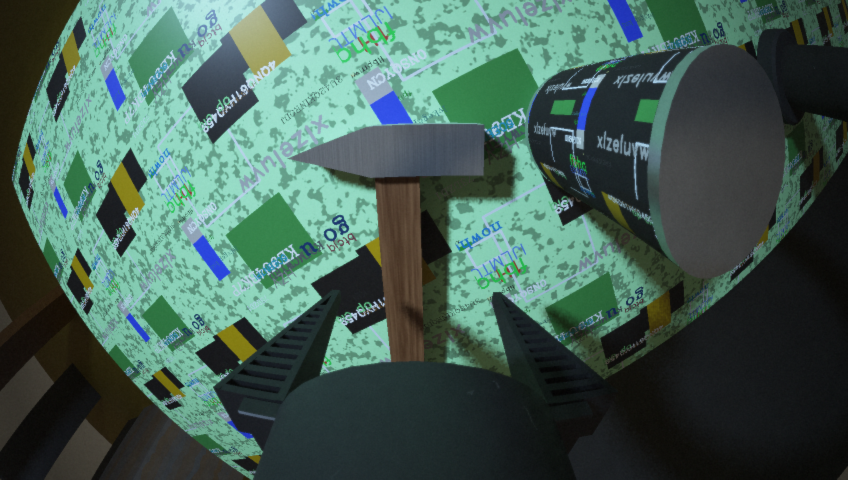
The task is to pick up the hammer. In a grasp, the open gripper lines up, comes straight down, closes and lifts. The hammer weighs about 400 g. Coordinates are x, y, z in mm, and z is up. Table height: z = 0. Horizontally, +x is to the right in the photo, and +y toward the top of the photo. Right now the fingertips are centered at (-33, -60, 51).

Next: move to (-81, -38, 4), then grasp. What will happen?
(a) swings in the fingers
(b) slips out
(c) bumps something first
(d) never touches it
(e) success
c

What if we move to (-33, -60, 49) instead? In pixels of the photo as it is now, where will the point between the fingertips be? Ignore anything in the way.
(416, 295)

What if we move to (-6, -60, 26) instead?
(468, 271)

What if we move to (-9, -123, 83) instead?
(466, 433)
